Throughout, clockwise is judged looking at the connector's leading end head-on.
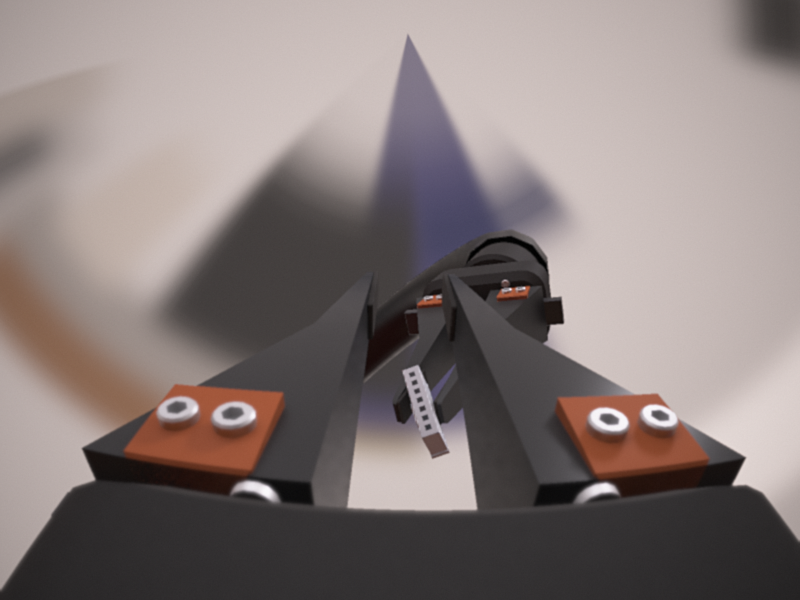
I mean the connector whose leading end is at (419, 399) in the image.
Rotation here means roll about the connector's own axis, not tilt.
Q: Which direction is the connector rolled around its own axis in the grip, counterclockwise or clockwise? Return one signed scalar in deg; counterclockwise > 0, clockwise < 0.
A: +26
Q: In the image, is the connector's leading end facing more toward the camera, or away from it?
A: Toward
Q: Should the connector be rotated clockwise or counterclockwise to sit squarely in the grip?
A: Clockwise
